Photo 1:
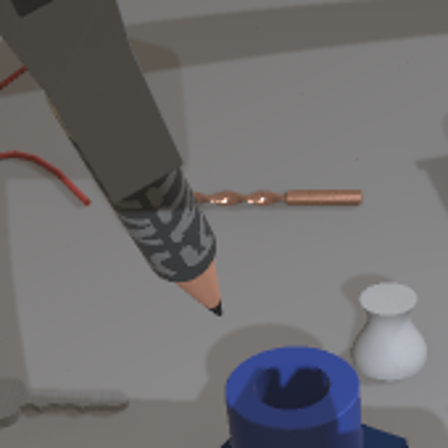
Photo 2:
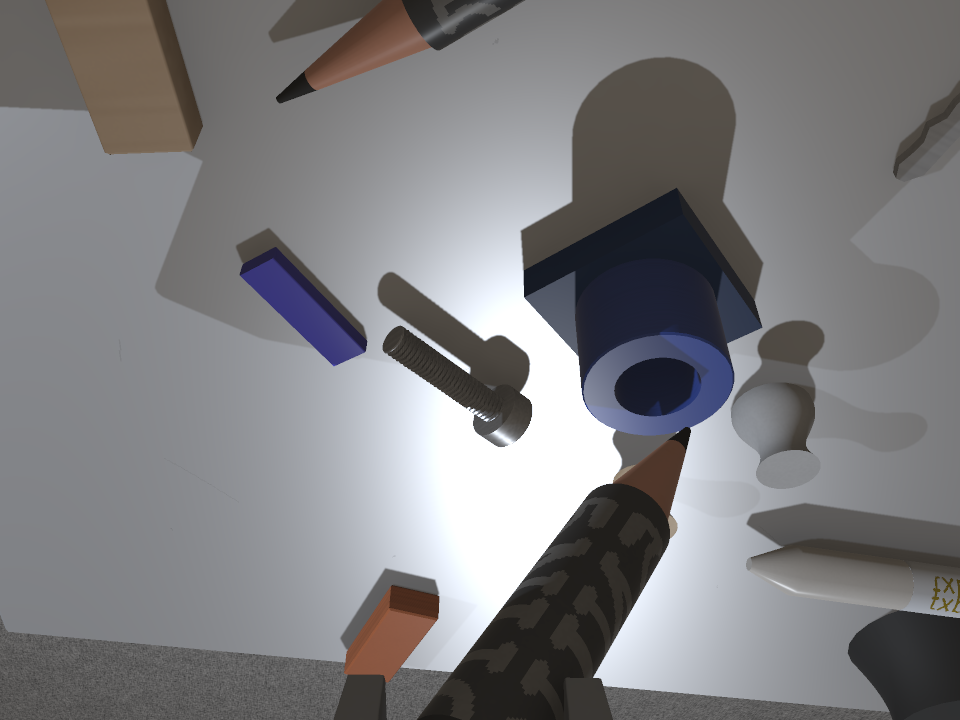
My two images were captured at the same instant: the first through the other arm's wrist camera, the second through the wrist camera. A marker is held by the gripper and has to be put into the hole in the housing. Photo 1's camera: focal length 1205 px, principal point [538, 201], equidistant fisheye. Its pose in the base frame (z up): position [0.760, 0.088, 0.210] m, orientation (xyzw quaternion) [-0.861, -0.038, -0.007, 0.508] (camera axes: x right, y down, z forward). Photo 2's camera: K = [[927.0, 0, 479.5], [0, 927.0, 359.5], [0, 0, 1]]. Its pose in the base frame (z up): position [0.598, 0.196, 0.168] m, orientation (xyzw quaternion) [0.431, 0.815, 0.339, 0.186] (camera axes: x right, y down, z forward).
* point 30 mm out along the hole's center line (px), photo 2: [677, 503]
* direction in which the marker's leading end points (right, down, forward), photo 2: [0.47, -0.37, 0.80]
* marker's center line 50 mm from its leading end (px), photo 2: [583, 586]
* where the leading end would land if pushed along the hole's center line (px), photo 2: [669, 335]
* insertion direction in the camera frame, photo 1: [-0.05, 0.87, 0.48]
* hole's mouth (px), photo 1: [291, 385]
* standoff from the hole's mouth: 25 mm
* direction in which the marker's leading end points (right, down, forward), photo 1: [-0.01, 0.46, 0.89]
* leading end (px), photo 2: [687, 430]
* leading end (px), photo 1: [219, 313]
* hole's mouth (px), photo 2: [657, 387]
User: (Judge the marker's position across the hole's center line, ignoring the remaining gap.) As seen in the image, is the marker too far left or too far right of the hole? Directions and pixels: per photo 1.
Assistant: Too far left
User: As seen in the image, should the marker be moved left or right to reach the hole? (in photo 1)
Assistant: Right
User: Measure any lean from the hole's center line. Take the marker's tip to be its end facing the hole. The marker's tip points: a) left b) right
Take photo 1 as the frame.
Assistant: b
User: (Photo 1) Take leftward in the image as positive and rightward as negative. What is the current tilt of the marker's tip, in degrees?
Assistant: -10°
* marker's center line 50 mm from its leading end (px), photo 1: [159, 210]
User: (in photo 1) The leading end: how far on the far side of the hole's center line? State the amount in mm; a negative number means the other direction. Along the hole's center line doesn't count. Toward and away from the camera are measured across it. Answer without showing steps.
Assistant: -4
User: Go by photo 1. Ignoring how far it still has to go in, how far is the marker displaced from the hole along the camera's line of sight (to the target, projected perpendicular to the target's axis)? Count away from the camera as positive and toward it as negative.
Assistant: -4 mm
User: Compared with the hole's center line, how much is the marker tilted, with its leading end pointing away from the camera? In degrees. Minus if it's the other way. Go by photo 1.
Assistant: 32
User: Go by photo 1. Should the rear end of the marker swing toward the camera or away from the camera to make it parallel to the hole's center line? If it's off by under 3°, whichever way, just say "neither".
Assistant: away
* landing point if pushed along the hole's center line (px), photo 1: [229, 402]
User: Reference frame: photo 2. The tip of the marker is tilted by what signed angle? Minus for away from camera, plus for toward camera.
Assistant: -27°
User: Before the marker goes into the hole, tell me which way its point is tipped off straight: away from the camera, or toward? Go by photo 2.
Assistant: Away
